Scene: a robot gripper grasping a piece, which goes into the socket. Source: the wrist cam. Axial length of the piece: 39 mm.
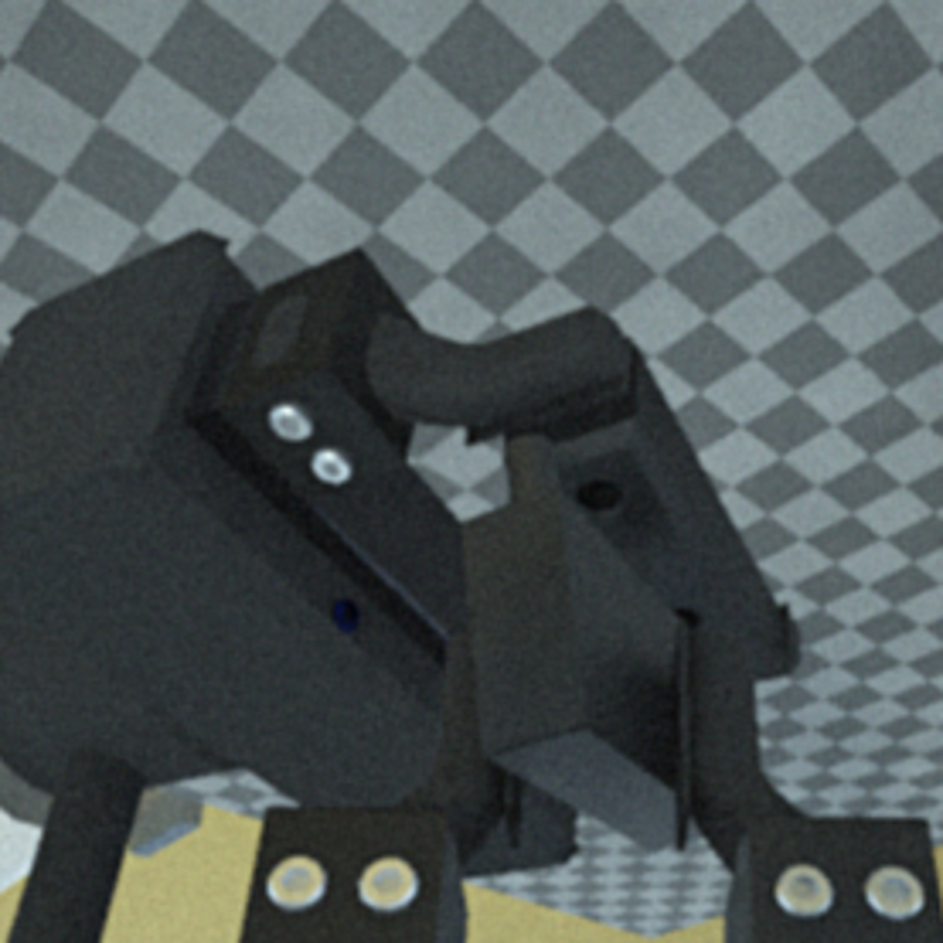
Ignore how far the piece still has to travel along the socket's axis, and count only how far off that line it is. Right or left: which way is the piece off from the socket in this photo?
It's off to the left.
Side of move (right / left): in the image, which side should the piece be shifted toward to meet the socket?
Right
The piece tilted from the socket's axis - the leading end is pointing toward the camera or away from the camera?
Toward
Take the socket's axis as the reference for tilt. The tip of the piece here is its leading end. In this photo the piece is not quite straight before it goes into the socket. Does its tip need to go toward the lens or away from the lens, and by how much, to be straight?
Away from the lens, 10°
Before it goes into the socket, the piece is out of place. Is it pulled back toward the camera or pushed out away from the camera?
Pulled back
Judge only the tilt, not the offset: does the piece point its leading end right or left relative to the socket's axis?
Left
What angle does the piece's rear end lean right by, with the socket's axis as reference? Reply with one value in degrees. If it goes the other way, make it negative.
8
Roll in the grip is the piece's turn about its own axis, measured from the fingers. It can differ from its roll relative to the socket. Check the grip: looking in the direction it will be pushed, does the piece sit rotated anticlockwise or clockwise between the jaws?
It sits rotated anticlockwise between the jaws.
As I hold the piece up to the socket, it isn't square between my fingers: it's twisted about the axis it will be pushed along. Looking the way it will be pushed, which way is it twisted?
Counterclockwise
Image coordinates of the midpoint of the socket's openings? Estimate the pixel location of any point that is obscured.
[642, 565]
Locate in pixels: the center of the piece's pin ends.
[581, 505]
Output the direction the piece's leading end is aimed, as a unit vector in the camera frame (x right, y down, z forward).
[-0.13, -0.90, 0.41]
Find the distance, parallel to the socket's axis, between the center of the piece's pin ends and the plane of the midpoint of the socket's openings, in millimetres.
5.7 mm
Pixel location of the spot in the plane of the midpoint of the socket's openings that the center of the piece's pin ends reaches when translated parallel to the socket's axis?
[582, 472]
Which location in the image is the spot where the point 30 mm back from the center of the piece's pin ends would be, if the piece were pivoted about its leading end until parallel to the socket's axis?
[575, 707]
